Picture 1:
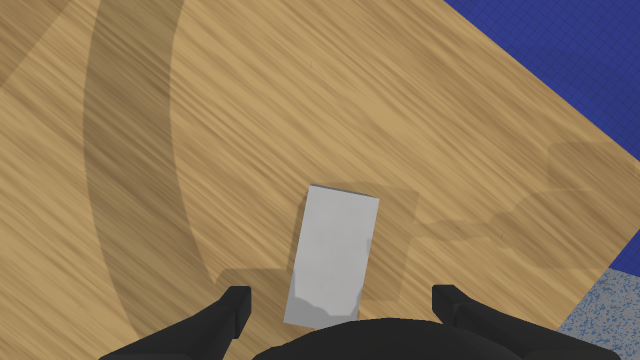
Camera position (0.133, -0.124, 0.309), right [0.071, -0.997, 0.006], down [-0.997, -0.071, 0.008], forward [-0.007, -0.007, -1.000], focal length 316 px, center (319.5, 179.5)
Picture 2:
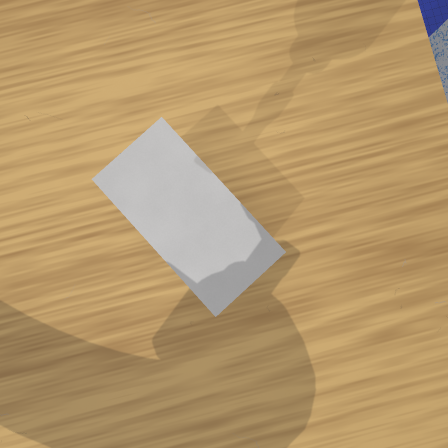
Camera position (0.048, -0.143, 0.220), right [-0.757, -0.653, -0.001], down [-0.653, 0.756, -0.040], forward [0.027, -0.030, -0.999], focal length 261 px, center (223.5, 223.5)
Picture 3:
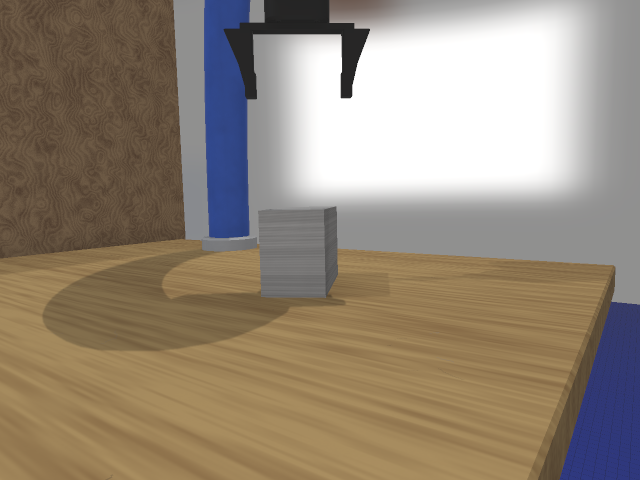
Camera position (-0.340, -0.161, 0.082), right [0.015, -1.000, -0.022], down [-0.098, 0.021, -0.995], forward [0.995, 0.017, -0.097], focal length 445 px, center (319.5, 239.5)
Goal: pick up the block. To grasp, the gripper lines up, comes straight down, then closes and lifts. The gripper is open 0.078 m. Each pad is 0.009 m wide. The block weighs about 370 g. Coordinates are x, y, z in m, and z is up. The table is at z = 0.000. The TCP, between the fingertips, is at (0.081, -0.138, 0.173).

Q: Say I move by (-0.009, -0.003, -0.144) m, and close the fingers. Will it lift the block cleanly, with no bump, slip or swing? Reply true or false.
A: true

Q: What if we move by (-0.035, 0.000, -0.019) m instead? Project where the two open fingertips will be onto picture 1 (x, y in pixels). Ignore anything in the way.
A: (255, 355) and (412, 354)

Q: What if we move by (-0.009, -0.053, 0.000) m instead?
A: (372, 329) and (551, 327)

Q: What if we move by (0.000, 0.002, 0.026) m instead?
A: (230, 328) and (452, 326)
